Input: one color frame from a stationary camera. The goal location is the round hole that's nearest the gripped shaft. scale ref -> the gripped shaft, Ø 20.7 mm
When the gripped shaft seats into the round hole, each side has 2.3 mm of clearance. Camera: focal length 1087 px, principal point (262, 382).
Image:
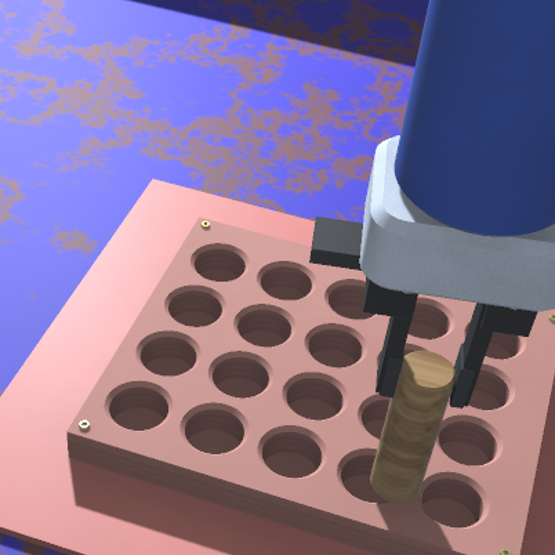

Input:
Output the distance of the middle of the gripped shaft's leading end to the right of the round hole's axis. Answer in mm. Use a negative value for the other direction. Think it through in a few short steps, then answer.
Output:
Bottom at (395, 483), round hole at (372, 475)
Gap along the axis ≈ 2.9 mm
Pushed straight in, it lands at (393, 487)
Its miss has a component of 24.2 px to the right
Scale that way ≈ 2.47 px/mm
Offset = 24.2 / 2.47 = 9.8 mm
=> 9.8
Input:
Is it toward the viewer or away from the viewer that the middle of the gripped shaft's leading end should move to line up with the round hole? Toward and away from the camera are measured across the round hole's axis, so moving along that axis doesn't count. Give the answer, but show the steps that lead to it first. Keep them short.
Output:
Bottom at (395, 483), round hole at (372, 475)
Gap along the axis ≈ 2.9 mm
Pushed straight in, it lands at (393, 487)
Its miss has a component of 6.7 px toward the viewer
Scale that way ≈ 1.87 px/mm
Offset = 6.7 / 1.87 = 3.6 mm
=> Away
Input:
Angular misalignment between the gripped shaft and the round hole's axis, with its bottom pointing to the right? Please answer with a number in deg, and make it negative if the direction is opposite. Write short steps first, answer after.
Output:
Bottom at (395, 483)
50 mm back along its center line: (419, 400)
If it were straight, that would be at (417, 399)
The difference has a component of 1.8 px to the right
At about 2.71 px/mm, that's 1.8 / 2.71 = 0.7 mm
Its upper end leans asin(0.7 / 50) = 1° that way, so its bottom points to the left
=> -1
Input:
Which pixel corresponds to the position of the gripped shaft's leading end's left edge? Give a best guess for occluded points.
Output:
(372, 477)
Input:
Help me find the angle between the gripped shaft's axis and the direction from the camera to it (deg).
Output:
40
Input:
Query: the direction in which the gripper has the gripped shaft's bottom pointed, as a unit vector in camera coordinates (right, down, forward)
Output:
[-0.09, 0.69, 0.72]
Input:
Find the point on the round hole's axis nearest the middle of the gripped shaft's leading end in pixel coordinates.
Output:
(373, 470)
